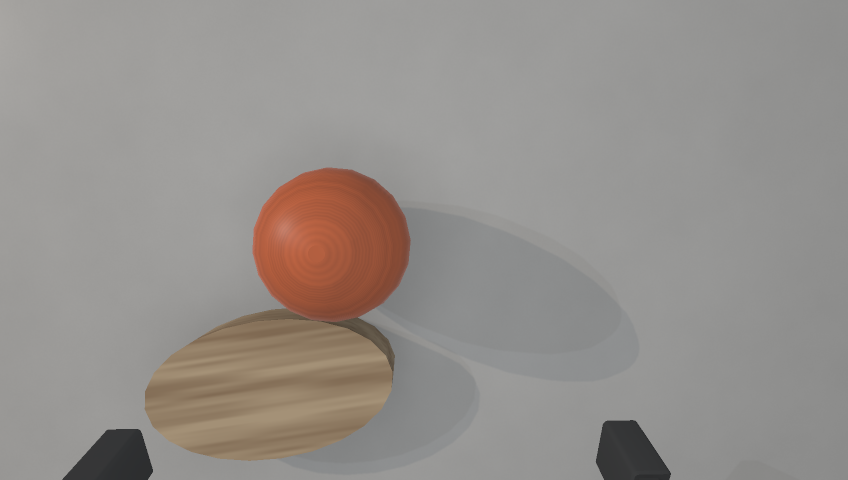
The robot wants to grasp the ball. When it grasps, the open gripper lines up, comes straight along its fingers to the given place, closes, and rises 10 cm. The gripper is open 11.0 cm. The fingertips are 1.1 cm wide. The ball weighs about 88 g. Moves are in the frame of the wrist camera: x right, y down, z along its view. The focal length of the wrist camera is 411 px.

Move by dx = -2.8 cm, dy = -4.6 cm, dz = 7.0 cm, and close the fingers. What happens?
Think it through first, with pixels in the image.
Open fingertips: (193, 252) and (460, 250)
Their height above the table: 4.0 cm
Way in: clear.
The fingers overlap it by 2.5 cm from their tips.
Width at the pads: 6.2 cm
Once gripped, the pads press on it about 10° from head-on.
Weight: about 88 g
Center of mass: (334, 244)
The pads can hold that.
Answer: It's held firmly, and lifts cleanly.
